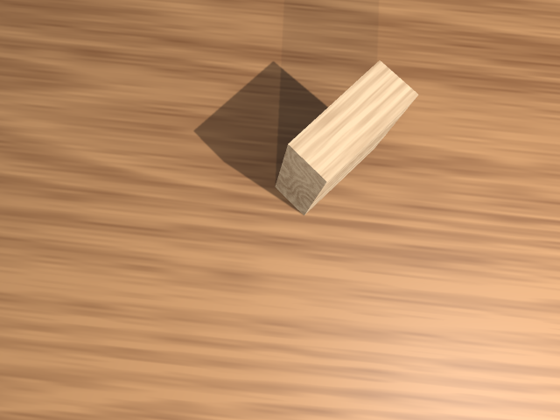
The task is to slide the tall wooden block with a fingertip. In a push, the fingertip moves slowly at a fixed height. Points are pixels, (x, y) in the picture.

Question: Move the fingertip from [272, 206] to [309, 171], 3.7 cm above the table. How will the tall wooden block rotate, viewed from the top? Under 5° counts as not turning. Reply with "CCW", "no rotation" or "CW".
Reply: no rotation
